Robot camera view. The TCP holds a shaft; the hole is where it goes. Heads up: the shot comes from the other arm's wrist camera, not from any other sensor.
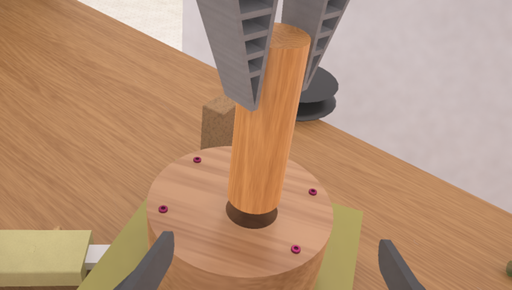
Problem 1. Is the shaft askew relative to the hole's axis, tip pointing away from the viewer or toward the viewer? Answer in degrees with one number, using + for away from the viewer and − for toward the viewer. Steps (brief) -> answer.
Tip at [253, 195]
50 mm back along its center line: [266, 105]
If it were straight, that would be at [266, 105]
The difference has a component of 0.0 px toward the viewer
At about 1.23 px/mm, that's 0.0 / 1.23 = 0.0 mm
Its back end leans asin(0.0 / 50) = 0° that way
Answer: 0
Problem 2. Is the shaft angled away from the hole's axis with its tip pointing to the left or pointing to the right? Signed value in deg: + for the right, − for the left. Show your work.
Tip at [253, 195]
50 mm back along its center line: [266, 105]
If it were straight, that would be at [266, 105]
The difference has a component of 0.0 px to the left
At about 2.43 px/mm, that's 0.0 / 2.43 = 0.0 mm
Its back end leans asin(0.0 / 50) = 0° that way
Answer: 0
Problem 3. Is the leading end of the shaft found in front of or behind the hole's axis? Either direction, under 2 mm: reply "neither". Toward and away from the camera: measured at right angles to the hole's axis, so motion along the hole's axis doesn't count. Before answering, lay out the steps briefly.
Tip at [253, 195], hole at [251, 209]
Gap along the axis ≈ 9.6 mm
Pushed straight in, it lands at [251, 209]
Its miss has a component of 0.0 px toward the viewer
Scale that way ≈ 1.43 px/mm
Offset = 0.0 / 1.43 = 0.0 mm
Answer: neither
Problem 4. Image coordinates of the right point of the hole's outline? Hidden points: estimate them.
[277, 213]
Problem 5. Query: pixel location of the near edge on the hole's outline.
[249, 228]
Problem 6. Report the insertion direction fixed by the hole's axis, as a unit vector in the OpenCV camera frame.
[-0.11, 0.81, 0.58]
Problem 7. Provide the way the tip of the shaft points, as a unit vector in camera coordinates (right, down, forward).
[-0.11, 0.81, 0.58]
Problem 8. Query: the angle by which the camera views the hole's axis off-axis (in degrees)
46
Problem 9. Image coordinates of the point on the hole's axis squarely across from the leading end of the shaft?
[253, 195]
